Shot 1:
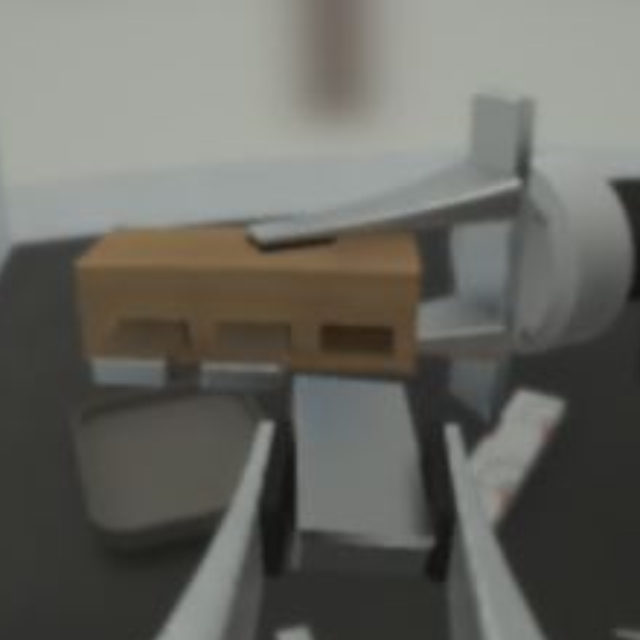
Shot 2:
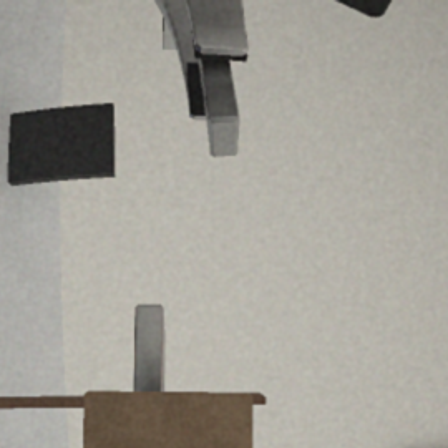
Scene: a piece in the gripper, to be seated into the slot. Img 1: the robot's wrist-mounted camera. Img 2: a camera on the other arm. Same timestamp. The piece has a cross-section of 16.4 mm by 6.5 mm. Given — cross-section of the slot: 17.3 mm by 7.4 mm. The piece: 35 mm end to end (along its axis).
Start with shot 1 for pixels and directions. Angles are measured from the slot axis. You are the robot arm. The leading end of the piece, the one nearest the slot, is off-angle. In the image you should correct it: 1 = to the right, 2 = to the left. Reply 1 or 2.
1
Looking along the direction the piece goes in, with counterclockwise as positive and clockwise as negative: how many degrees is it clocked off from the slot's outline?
-6°
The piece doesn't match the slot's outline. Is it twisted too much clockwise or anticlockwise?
clockwise
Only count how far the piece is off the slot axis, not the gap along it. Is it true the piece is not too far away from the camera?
Yes
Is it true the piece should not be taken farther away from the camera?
No
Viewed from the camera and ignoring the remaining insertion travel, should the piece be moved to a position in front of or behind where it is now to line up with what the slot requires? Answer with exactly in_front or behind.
behind
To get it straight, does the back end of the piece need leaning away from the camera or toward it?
Toward the camera
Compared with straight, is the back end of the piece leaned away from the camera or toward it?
Away from the camera
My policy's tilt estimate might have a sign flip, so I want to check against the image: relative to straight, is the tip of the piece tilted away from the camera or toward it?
The tip is tilted toward the camera.
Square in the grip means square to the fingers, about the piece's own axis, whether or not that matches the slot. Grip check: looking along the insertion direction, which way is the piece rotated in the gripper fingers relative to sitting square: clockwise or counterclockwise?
Clockwise
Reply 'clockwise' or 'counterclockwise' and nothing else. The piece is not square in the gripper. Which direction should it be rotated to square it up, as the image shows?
counterclockwise
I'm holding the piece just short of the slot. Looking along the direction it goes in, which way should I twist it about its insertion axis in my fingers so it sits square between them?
Counterclockwise
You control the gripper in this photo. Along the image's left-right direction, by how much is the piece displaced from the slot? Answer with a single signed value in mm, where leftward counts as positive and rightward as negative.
+1.7 mm
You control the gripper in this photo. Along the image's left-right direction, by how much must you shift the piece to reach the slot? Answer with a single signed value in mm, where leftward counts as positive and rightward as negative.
-1.7 mm
